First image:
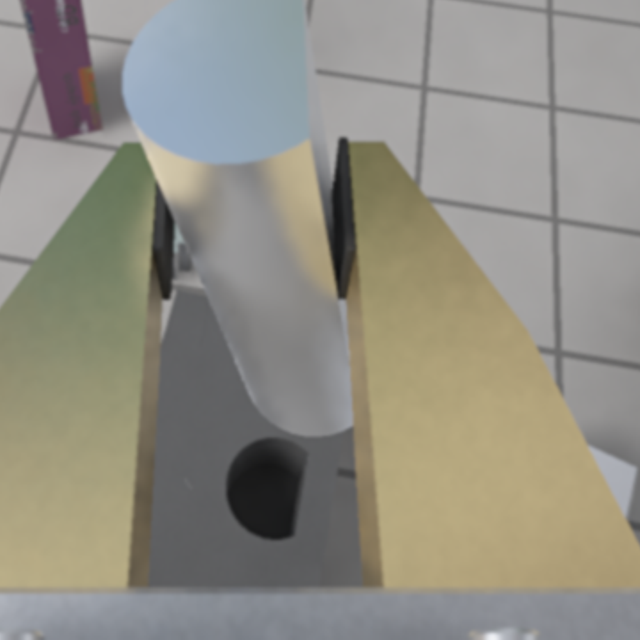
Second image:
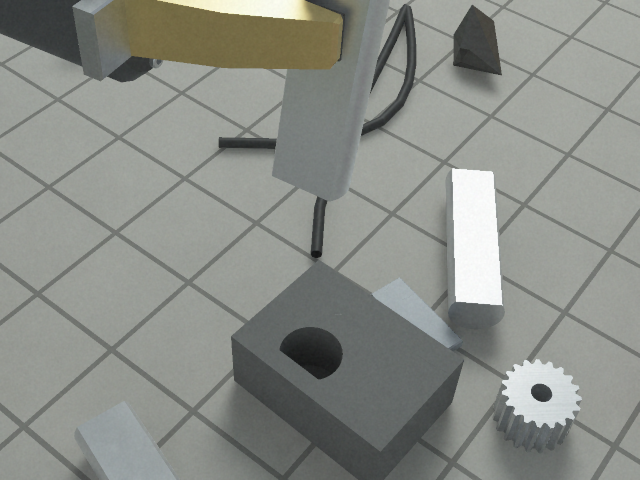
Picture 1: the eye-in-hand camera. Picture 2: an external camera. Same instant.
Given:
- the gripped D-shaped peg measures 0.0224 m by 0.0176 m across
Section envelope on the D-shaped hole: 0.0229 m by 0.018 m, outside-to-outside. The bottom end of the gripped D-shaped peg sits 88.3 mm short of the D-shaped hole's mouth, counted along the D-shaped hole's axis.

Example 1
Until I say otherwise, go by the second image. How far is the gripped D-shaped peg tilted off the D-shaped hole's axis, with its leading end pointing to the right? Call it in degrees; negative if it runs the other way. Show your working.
Leading end at [311, 177]
50 mm back along its center line: [340, 16]
If it were straight, that would be at [316, 30]
The difference has a component of 23.0 px to the right
At about 4.1 px/mm, that's 23.0 / 4.1 = 5.6 mm
Its back end leans asin(5.6 / 50) = 6° that way, so its leading end points to the left
So: -6

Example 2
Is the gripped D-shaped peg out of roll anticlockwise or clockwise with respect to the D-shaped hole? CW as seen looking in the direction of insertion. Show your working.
Across its leading end, its midline runs from [277, 163] to [345, 193]
Matched to the D-shaped hole, that would run from [282, 159] to [341, 196]
So it's rolled about 12° anticlockwise
So: Anticlockwise

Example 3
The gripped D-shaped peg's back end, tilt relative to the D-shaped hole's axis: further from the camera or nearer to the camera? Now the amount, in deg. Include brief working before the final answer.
If it were straight, the gripped D-shaped peg would be seen about 45° from end-on
It's seen about 54° from end-on
Its back end leans 54 - 45 = 9° further from the camera, so its leading end points nearer to the camera
So: Further, 9°

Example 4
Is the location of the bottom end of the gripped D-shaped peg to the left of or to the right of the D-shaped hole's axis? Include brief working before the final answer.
Leading end at [311, 177], D-shaped hole at [310, 353]
Gap along the axis ≈ 88.3 mm
Pushed straight in, it lands at [304, 353]
Its miss has a component of 6.6 px to the left
Scale that way ≈ 2.8 px/mm
Offset = 6.6 / 2.8 = 2.4 mm
So: Left

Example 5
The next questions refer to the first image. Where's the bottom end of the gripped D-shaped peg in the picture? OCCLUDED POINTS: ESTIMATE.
[314, 364]

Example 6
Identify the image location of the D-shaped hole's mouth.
[274, 487]

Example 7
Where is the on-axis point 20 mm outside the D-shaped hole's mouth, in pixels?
[279, 464]

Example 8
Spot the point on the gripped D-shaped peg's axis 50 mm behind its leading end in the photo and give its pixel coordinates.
[273, 200]

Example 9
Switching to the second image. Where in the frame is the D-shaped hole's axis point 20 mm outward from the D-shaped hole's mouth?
[312, 320]

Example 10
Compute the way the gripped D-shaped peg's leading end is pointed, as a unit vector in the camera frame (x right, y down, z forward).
[-0.15, 0.75, 0.64]

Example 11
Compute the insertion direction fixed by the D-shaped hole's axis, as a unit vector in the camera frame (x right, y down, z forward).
[-0.03, 0.66, 0.75]

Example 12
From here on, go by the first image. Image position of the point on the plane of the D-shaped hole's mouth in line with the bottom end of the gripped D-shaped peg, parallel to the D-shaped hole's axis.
[279, 496]

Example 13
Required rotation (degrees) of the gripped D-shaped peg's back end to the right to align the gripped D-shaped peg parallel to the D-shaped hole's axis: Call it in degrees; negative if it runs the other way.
11

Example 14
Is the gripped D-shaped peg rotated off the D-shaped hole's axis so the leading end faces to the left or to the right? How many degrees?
Right, 11°
